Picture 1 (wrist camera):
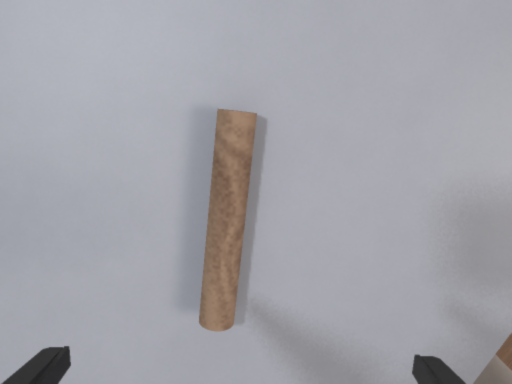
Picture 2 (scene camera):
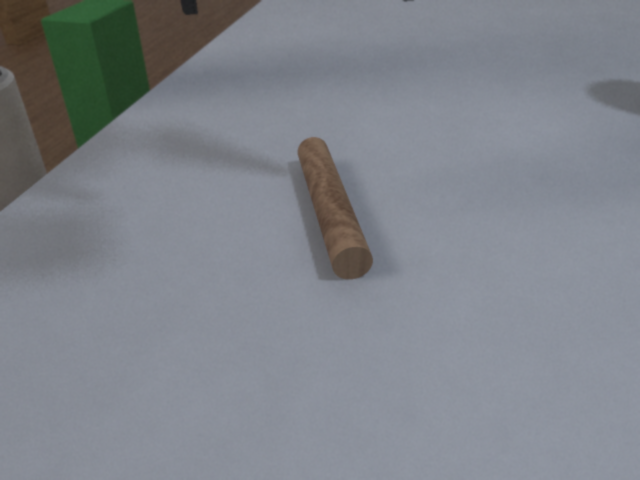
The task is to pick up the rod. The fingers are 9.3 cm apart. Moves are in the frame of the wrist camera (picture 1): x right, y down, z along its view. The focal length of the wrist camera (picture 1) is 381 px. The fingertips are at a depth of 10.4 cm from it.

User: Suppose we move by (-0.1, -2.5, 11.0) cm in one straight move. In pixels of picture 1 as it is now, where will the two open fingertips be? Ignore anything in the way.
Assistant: (164, 226) and (329, 231)

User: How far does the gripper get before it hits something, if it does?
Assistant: About 10.8 cm
